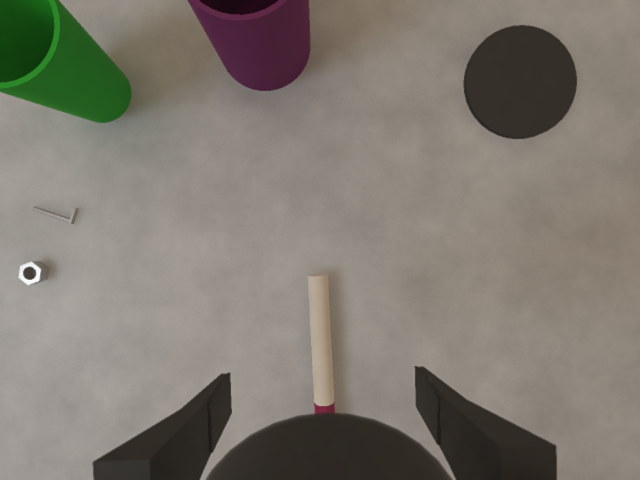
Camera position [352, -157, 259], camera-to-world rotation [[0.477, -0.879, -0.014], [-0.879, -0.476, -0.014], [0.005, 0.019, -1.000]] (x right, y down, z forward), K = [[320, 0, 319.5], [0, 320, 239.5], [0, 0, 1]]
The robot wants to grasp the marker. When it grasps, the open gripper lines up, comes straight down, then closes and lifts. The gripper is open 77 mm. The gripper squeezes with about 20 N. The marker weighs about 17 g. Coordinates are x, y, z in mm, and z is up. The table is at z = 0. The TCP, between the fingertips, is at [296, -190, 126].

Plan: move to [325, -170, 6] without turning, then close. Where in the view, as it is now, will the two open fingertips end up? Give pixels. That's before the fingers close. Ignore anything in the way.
[267, 273] and [365, 270]

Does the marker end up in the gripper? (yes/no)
yes

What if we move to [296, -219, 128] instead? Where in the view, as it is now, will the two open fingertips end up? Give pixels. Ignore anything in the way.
[290, 426] and [476, 420]

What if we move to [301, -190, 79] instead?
[258, 342] and [394, 338]

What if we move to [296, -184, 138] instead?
[208, 400] and [410, 393]

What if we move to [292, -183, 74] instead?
[241, 348] and [373, 343]
